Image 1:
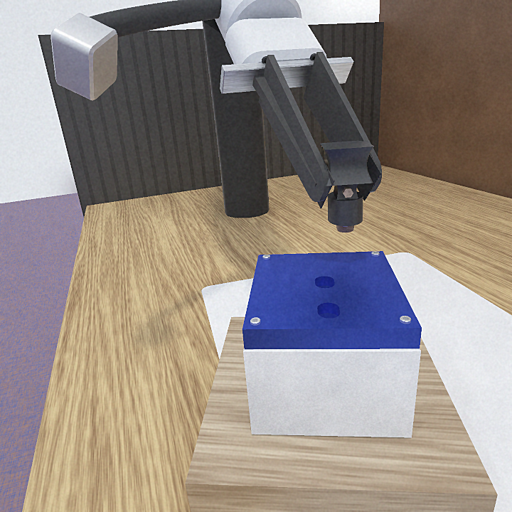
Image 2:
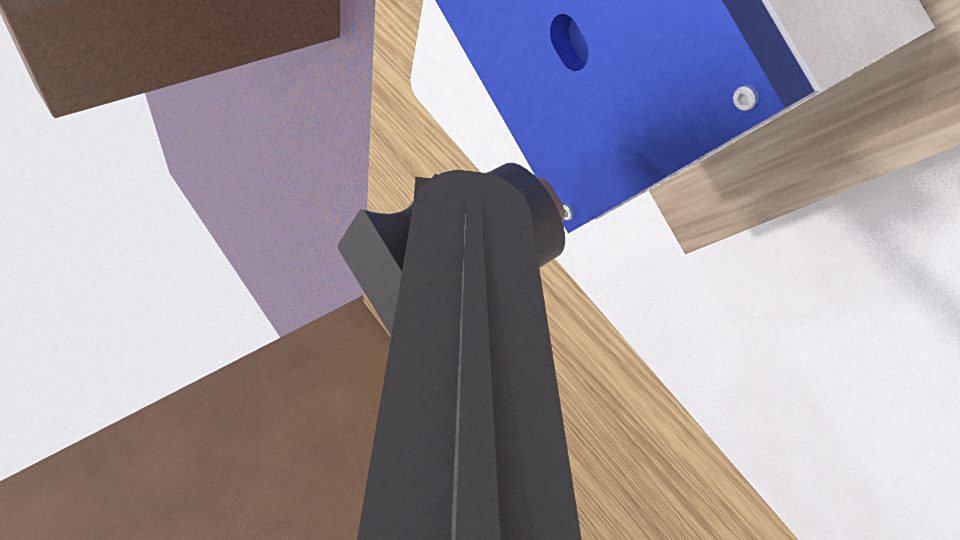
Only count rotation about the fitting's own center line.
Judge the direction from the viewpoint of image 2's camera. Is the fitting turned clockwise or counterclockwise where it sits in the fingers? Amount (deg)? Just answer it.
23 deg clockwise
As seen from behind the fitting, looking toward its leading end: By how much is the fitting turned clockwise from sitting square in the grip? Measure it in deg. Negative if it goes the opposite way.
23
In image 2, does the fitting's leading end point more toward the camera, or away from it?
Away
